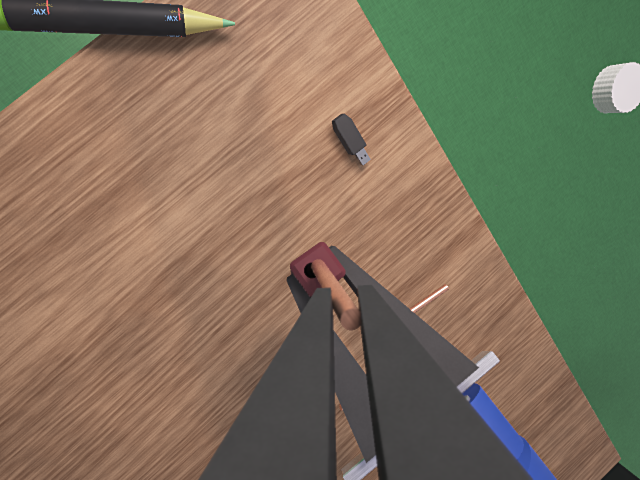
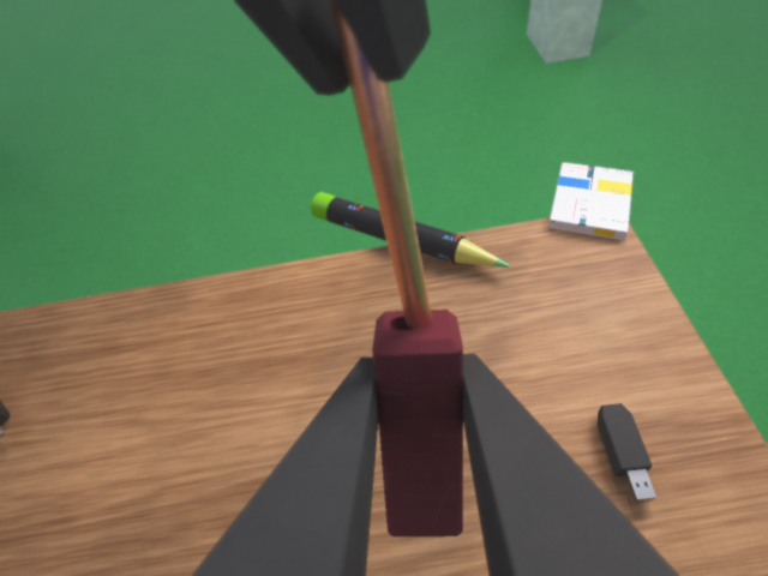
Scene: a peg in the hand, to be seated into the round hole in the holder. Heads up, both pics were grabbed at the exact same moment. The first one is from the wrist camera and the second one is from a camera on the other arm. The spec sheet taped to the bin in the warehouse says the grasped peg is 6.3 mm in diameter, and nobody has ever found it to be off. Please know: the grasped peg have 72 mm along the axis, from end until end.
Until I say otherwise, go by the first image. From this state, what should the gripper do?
Swing the peg's rear end 5° left and 19° toward the top of the picture, pivoting on its tip. Shift the peg 2.8 mm left and 1.8 mm toward the bottom of the picture. Then guide it straight in.
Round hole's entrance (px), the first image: [311, 270]
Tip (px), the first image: [318, 266]
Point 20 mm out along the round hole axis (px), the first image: [313, 264]
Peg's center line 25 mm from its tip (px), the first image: [326, 279]
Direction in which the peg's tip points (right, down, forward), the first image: [-0.14, -0.13, 0.98]
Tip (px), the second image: [418, 318]
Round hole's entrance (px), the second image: [404, 322]
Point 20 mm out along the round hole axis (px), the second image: [400, 242]
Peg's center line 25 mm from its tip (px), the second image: [400, 232]
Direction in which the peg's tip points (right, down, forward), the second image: [0.19, 0.75, 0.64]
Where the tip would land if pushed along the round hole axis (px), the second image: [419, 322]
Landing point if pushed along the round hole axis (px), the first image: [318, 266]
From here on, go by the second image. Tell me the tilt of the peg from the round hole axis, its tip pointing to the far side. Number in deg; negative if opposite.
18
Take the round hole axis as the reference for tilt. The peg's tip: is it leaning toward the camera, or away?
away
